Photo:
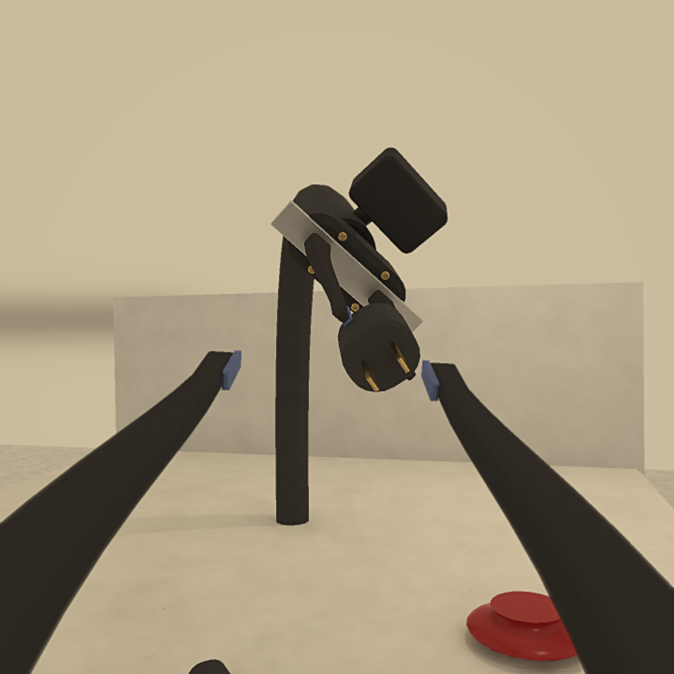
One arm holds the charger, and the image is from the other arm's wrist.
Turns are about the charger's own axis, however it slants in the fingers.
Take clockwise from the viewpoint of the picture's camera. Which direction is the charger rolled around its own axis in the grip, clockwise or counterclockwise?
Clockwise
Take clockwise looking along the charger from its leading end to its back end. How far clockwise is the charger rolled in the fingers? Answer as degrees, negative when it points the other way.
+14
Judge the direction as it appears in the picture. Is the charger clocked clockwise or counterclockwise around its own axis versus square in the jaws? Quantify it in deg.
14 degrees clockwise
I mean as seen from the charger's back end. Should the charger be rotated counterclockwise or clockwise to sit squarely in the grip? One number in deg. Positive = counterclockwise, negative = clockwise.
-14
